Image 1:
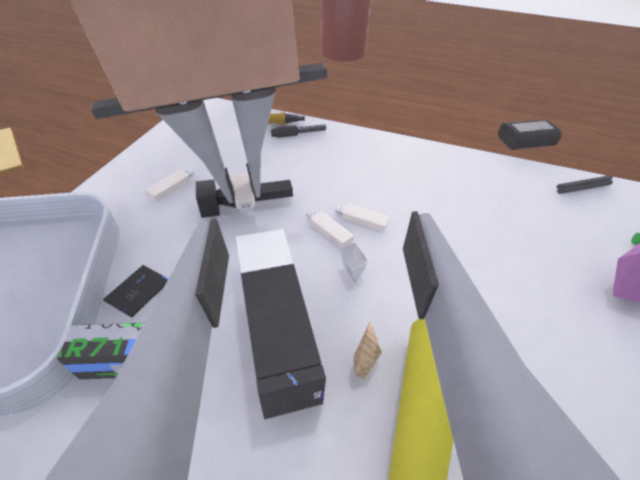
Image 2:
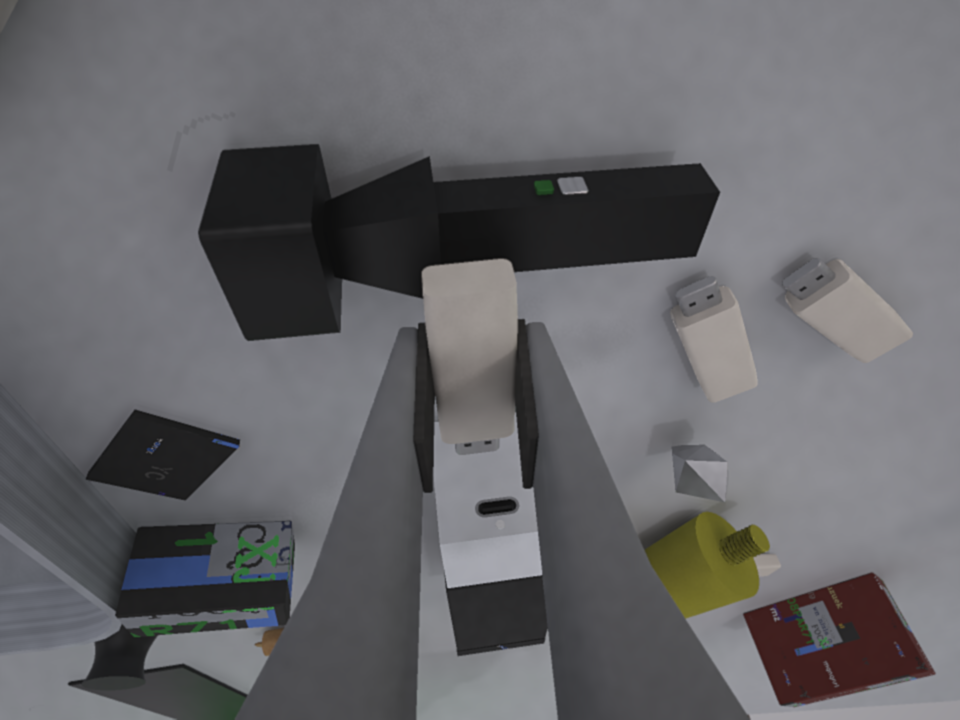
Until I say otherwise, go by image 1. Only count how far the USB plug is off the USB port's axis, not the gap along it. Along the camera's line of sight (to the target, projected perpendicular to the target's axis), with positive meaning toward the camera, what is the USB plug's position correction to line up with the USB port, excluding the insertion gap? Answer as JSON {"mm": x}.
{"mm": -1}
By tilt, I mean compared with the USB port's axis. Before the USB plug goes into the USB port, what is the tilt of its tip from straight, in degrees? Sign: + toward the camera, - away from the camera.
+2.7°
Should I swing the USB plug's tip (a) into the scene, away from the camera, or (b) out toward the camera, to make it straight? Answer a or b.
a
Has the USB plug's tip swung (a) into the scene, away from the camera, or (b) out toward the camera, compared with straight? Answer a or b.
b
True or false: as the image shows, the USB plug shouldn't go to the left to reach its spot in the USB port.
True
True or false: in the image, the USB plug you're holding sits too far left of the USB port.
True
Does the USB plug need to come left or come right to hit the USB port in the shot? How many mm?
Right, 4 mm
